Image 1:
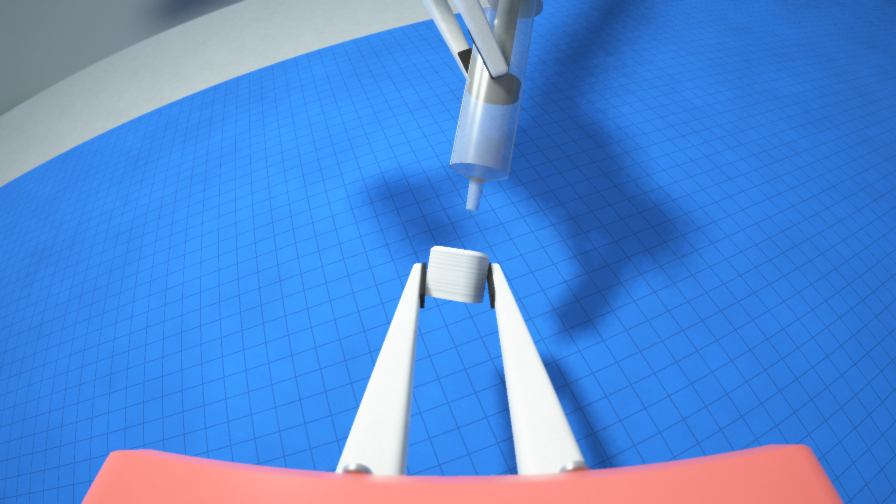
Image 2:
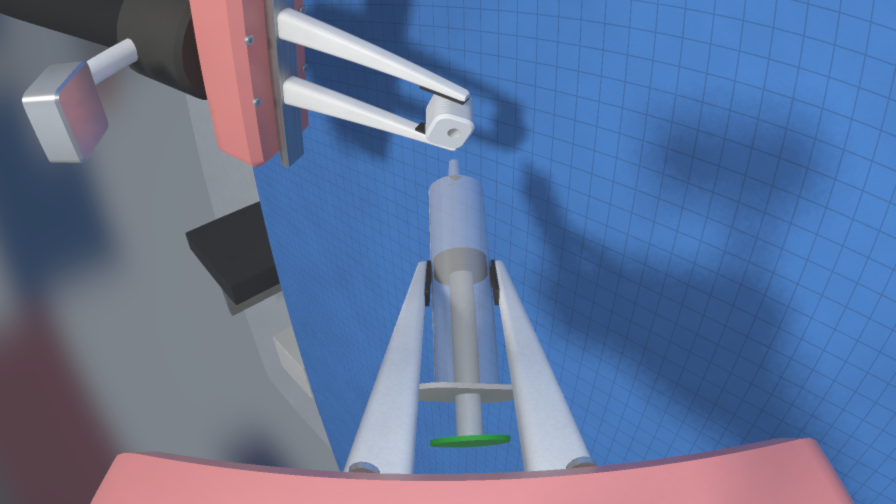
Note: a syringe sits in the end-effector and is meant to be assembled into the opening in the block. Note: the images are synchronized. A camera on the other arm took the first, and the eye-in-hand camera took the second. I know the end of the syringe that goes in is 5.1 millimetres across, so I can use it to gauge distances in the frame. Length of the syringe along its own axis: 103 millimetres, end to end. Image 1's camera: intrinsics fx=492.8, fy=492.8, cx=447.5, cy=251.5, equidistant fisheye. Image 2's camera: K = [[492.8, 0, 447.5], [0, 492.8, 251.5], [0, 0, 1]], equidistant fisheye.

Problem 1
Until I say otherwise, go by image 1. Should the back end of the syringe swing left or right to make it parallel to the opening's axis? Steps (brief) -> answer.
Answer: Leading end at (471, 210)
50 mm back along its center line: (496, 73)
If it were straight, that would be at (492, 70)
The difference has a component of 4.7 px right
At about 2.85 px/mm, that's 4.7 / 2.85 = 1.6 mm
Its back end leans asin(1.6 / 50) = 2° that way, so its leading end points left
Final answer: left
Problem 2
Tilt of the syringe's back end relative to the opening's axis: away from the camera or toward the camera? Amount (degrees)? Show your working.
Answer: Leading end at (471, 210)
50 mm back along its center line: (496, 73)
If it were straight, that would be at (492, 70)
The difference has a component of 2.1 px away from the camera
At about 1.07 px/mm, that's 2.1 / 1.07 = 2.0 mm
Its back end leans asin(2.0 / 50) = 2° that way, so its leading end points toward the camera
Final answer: away, 2 deg
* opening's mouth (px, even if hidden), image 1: (459, 249)
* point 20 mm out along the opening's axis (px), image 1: (468, 190)
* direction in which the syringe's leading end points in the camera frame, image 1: [-0.19, 0.98, -0.06]
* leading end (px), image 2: (454, 162)
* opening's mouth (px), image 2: (454, 133)
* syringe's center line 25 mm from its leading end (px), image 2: (457, 218)
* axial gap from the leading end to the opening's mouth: 13.6 mm
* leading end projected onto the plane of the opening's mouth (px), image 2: (453, 136)
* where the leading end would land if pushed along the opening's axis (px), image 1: (465, 250)
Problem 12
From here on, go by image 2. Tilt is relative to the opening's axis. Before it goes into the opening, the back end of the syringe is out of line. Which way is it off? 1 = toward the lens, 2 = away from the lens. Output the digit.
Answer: 2
